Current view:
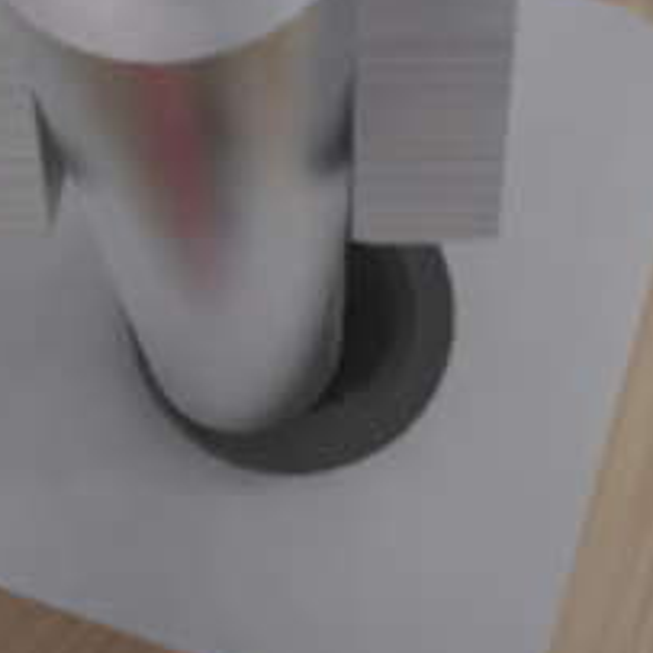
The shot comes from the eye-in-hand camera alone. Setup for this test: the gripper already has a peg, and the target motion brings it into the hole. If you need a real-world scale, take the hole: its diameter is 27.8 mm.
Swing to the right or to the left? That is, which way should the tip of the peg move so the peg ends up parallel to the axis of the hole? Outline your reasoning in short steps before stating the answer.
Tip at [244, 337]
50 mm back along its center line: [220, 202]
If it were straight, that would be at [341, 261]
The difference has a component of 118.1 px to the left
At about 10.21 px/mm, that's 118.1 / 10.21 = 11.6 mm
Its back end leans asin(11.6 / 50) = 13° that way, so its tip points to the right
So: left

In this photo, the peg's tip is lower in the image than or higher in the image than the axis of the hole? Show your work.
Tip at [244, 337], hole at [299, 306]
Gap along the axis ≈ 3.5 mm
Pushed straight in, it lands at [238, 341]
Its miss has a component of 37.5 px toward the bottom of the picture
Scale that way ≈ 7.64 px/mm
Offset = 37.5 / 7.64 = 4.9 mm
So: lower

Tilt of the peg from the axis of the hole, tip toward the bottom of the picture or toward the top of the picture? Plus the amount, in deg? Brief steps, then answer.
Tip at [244, 337]
50 mm back along its center line: [220, 202]
If it were straight, that would be at [341, 261]
The difference has a component of 57.0 px toward the top of the picture
At about 10.19 px/mm, that's 57.0 / 10.19 = 5.6 mm
Its back end leans asin(5.6 / 50) = 6° that way, so its tip points toward the bottom of the picture
So: down, 6°
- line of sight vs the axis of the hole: 16°
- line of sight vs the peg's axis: 15°
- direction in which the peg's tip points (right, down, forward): [0.00, 0.36, 0.93]
